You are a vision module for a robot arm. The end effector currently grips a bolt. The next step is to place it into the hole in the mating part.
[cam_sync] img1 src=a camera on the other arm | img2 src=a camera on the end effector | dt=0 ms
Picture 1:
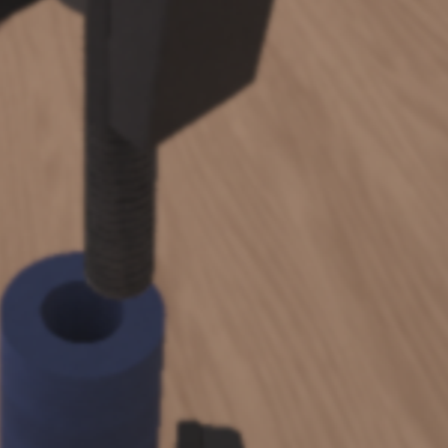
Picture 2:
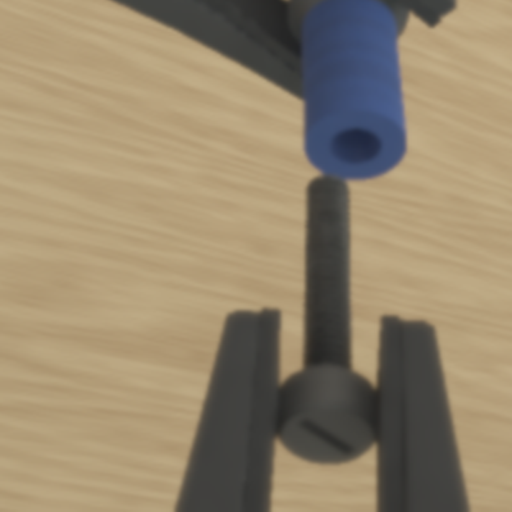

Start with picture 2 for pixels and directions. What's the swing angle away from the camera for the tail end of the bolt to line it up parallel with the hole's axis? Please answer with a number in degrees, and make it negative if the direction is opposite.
3

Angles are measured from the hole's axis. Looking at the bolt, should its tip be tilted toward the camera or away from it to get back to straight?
toward

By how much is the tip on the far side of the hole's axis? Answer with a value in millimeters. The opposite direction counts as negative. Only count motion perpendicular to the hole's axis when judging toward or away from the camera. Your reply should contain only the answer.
0.1

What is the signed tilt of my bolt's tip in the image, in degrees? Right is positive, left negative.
2°
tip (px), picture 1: (119, 273)
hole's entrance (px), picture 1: (82, 311)
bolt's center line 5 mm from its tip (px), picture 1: (120, 205)
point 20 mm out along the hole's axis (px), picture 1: (89, 17)
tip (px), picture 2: (327, 188)
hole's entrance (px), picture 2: (355, 146)
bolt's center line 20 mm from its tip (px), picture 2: (327, 396)
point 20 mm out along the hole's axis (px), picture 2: (366, 347)
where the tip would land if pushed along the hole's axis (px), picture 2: (326, 147)
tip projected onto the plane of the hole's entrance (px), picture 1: (117, 336)
